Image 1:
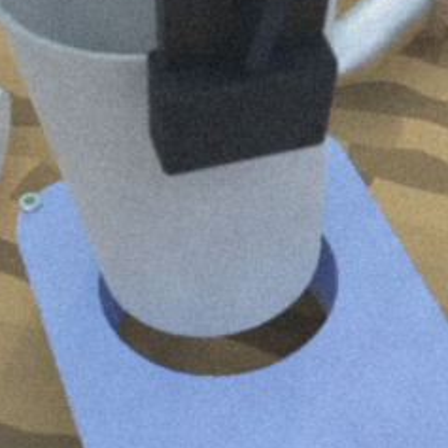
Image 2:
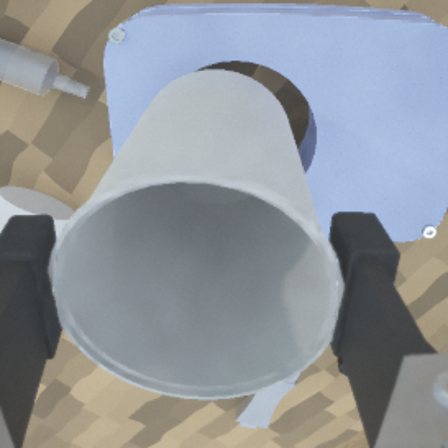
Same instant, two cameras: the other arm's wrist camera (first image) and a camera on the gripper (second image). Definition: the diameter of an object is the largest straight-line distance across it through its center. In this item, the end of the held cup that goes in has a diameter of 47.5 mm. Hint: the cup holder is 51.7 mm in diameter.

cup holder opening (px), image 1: [218, 277]
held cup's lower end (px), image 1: [210, 246]
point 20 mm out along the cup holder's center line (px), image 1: [213, 213]
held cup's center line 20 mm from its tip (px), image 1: [199, 182]
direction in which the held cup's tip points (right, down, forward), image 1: [0.05, 0.56, 0.83]
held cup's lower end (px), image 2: [215, 141]
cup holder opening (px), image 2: [236, 139]
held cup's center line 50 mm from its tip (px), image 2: [203, 231]
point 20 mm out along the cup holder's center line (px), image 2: [234, 165]
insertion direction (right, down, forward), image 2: [0.08, -0.57, 0.82]
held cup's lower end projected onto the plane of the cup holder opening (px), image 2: [216, 137]
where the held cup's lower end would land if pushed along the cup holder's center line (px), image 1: [211, 255]

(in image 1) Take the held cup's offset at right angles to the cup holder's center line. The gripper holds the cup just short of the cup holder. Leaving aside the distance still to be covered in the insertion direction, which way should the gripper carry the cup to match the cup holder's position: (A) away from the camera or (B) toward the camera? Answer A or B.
B

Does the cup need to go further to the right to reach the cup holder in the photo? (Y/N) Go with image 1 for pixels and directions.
Y

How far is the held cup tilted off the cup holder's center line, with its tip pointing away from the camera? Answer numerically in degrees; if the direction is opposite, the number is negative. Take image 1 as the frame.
1

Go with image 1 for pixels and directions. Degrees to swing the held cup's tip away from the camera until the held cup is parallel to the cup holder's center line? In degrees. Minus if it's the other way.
-1

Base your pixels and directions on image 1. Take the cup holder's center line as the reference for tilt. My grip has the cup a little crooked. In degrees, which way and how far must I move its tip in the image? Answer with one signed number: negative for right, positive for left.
3°
